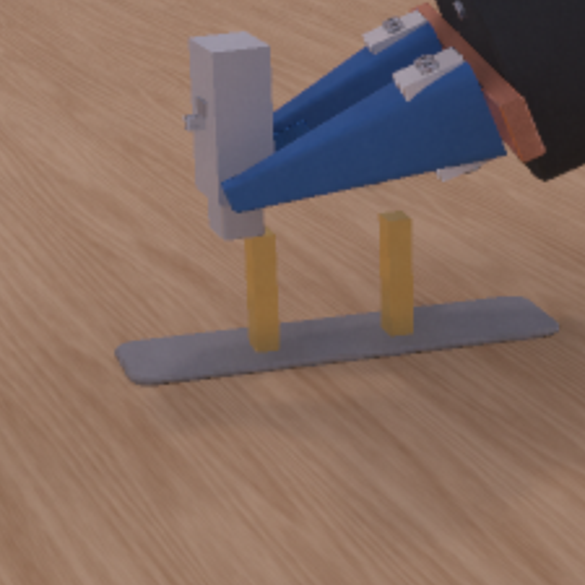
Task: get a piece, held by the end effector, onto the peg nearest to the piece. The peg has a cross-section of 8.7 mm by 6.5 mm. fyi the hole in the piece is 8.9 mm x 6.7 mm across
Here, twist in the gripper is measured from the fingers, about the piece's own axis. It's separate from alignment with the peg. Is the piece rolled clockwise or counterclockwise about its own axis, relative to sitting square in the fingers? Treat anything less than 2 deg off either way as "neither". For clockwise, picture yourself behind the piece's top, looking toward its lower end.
Counterclockwise
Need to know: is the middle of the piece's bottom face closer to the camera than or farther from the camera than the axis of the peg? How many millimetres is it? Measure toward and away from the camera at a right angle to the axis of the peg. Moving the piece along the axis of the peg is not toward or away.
Can't tell exactly from this view: probably between 4.0 mm closer and 7.0 mm farther. A closer look or another angle would help.
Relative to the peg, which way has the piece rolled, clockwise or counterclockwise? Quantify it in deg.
Counterclockwise, 4 deg
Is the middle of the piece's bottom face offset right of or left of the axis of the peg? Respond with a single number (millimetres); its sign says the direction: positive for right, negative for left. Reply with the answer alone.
-6.1
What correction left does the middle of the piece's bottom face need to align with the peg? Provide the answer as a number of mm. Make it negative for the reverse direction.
-6.1
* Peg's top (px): (259, 231)
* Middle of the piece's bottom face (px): (236, 231)
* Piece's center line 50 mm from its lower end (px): (229, 48)
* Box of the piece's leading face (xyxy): [208, 221, 265, 241]
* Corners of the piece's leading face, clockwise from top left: (208, 227), (249, 221), (265, 235), (224, 241)
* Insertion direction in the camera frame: [0.06, 0.95, 0.31]
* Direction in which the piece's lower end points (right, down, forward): [0.06, 0.94, 0.32]
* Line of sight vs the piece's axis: 73 deg
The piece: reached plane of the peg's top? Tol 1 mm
Yes
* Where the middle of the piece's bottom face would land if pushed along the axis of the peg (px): (236, 233)
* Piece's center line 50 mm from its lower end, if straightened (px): (228, 48)
